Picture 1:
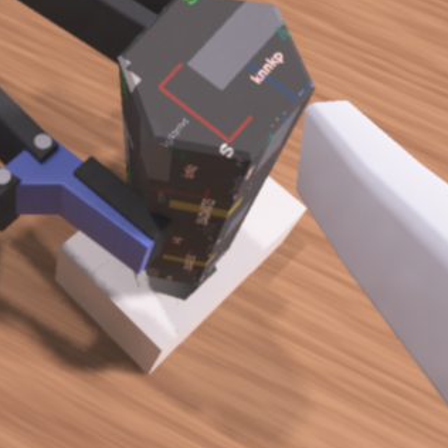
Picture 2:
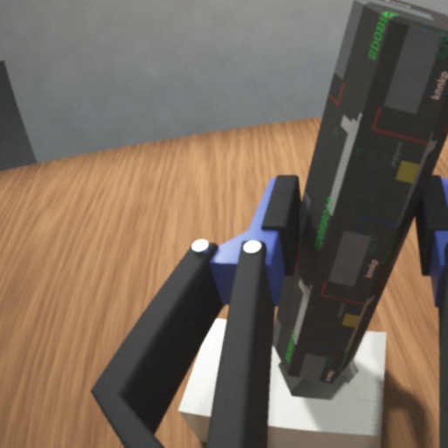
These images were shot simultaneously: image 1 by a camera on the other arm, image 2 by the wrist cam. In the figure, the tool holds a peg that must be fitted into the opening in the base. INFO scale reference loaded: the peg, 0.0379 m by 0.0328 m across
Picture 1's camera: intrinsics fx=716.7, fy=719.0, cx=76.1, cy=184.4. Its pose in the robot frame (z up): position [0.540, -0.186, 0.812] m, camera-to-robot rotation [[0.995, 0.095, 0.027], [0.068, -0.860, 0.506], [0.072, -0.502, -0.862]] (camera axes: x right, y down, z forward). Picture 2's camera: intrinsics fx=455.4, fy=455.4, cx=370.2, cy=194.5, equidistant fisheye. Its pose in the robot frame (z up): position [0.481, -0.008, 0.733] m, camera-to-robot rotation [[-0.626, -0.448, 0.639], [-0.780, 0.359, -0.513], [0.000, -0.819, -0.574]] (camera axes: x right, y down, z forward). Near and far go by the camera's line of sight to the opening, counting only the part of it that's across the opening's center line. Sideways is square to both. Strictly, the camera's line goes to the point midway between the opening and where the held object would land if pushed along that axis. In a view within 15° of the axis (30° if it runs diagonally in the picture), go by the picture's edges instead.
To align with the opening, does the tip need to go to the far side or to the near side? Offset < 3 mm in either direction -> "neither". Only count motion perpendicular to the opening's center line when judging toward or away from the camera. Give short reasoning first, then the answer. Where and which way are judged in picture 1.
Picture 1: tip at (179, 239), opening at (170, 256)
Picture 2: tip at (312, 350), opening at (317, 368)
Let g be the gap along the axis, d the offset away from picture 1's camera, and s the offset to the right in picture 1
s ≈ 0.5 mm
In picture 1 it looks 7.2 mm out along the axis: 0.45 g + 0.89 d = 7.2
In picture 2 it looks 8.0 mm out along the axis: 0.55 g - 0.08 d + 0.83 s = 8.0
Solving: g = 13.9 mm, d = 1.0 mm
Final answer: neither
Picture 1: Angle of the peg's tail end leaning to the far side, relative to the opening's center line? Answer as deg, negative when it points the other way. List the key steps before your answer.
If it were straight, the peg would be seen about 29° from end-on
It's seen about 13° from end-on
Its tail end leans 29 - 13 = 16° to the near side, so its tip points to the far side
Final answer: -16
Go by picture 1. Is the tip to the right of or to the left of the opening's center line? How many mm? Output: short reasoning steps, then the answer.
Tip at (179, 239), opening at (170, 256)
Gap along the axis ≈ 13.9 mm
Pushed straight in, it lands at (172, 254)
Its miss has a component of 1.2 px right
Scale that way ≈ 2.53 px/mm
Offset = 1.2 / 2.53 = 0.5 mm
Final answer: 0.5 mm right
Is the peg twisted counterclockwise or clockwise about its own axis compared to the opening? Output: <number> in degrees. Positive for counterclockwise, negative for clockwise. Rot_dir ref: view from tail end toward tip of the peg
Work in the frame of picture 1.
+4
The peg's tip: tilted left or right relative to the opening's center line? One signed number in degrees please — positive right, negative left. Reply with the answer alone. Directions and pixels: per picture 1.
+3
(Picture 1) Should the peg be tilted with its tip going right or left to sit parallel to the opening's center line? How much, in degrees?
3 degrees left
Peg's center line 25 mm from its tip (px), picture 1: (182, 223)
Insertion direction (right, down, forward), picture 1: [-0.07, 0.50, 0.86]
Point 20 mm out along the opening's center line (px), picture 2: (313, 343)
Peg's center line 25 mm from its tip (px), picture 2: (324, 315)
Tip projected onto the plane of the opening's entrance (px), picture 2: (315, 367)
